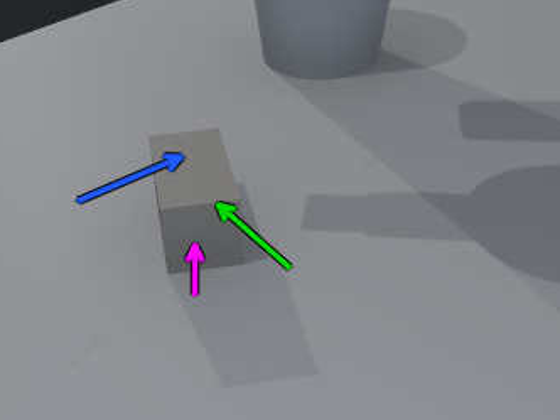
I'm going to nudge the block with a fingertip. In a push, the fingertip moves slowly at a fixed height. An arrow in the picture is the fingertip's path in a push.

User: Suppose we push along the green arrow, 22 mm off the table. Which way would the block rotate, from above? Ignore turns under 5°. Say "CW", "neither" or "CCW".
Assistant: neither
